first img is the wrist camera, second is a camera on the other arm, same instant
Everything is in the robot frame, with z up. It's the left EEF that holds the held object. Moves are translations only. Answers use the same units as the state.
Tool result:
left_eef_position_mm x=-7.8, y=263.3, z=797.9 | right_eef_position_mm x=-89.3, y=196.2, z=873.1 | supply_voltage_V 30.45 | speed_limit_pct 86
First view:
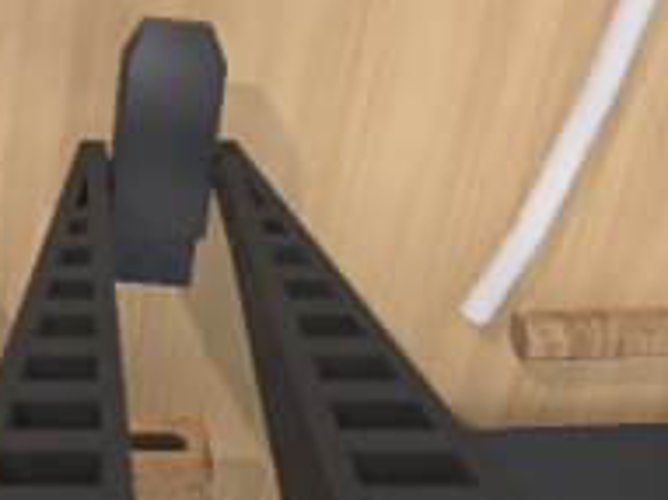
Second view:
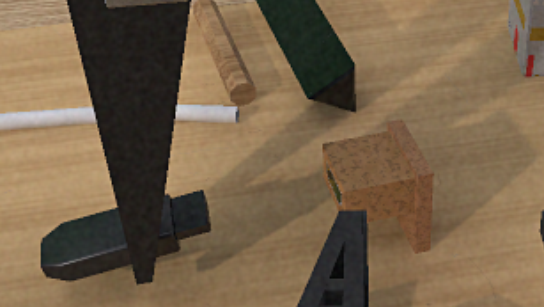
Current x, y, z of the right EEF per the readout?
x=-89.3, y=196.2, z=873.1
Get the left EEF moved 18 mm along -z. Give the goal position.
x=-7.8, y=263.3, z=779.9
